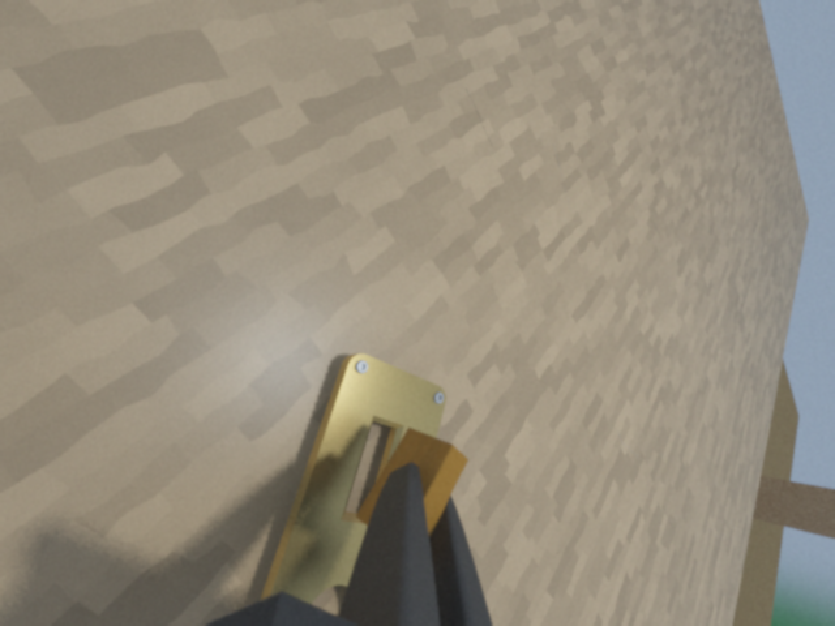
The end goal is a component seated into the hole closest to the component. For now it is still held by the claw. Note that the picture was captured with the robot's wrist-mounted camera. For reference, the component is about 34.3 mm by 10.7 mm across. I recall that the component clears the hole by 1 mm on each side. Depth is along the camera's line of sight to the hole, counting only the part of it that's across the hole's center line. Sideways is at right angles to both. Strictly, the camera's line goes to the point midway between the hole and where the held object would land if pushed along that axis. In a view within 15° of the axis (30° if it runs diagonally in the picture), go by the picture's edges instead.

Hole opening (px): (374, 469)
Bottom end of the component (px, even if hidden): (391, 475)
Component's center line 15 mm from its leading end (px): (419, 491)
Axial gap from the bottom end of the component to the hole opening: 20.1 mm
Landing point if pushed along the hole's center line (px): (363, 463)
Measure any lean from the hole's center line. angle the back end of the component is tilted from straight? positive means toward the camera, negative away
-7°
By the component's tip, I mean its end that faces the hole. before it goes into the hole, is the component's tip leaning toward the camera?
yes
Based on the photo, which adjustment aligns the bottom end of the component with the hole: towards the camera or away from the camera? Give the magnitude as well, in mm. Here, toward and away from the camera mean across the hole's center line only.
6.0 mm away
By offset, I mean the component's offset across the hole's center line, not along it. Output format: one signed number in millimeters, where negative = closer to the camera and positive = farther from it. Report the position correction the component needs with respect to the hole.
6.0
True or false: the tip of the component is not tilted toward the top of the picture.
False
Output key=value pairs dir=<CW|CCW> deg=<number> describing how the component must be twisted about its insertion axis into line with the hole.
dir=CCW deg=17
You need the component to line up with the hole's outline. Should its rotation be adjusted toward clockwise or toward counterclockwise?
It should be adjusted toward counterclockwise.
